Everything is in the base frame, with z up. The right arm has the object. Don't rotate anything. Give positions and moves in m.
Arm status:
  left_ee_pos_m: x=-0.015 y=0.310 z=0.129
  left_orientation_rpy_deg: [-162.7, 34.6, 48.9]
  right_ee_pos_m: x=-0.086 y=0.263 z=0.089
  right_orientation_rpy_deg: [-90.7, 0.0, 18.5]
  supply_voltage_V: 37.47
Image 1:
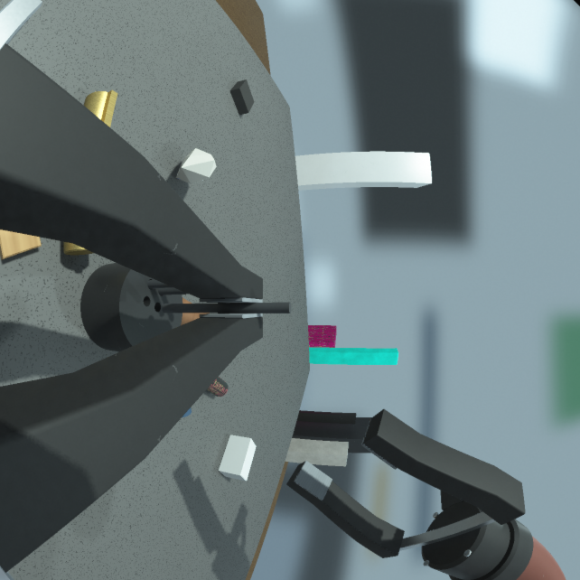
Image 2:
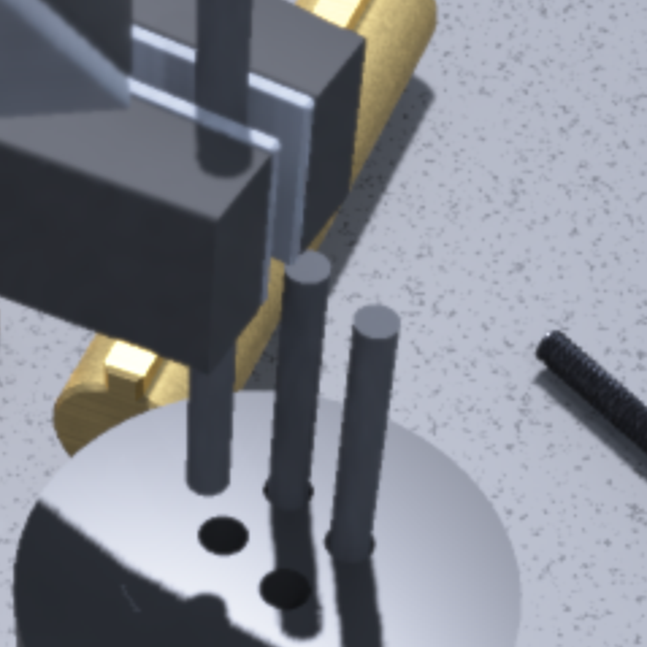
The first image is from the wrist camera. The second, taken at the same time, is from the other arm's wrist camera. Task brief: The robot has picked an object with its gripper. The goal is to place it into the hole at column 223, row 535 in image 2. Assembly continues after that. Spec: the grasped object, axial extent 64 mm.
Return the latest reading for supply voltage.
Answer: 37.47 V
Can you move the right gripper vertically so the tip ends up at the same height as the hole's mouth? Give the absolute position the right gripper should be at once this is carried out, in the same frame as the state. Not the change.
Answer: x=-0.086 y=0.263 z=0.076
